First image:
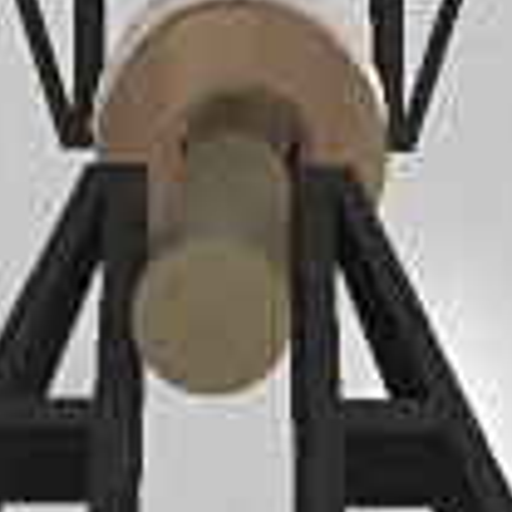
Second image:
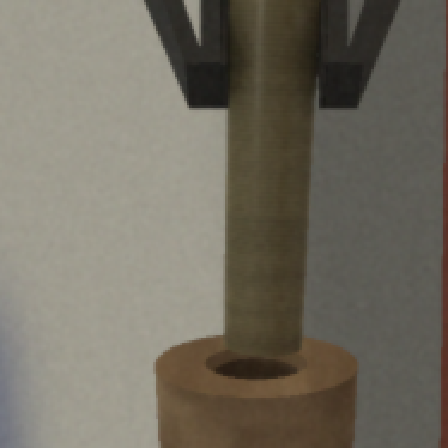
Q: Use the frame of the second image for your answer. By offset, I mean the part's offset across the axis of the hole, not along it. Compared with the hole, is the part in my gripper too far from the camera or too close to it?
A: It's too far from the camera.
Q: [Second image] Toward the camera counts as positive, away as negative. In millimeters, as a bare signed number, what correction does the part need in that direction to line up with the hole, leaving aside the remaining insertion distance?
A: 2.5
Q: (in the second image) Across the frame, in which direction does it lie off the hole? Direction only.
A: right
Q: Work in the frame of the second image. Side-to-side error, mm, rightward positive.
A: 0.7 mm
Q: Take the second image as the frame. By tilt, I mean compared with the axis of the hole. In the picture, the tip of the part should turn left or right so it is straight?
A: right
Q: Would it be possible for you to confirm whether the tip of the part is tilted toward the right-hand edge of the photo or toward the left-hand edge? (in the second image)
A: It is tilted toward the left-hand edge.
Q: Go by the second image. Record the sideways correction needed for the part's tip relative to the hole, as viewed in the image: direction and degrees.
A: Right, 2°
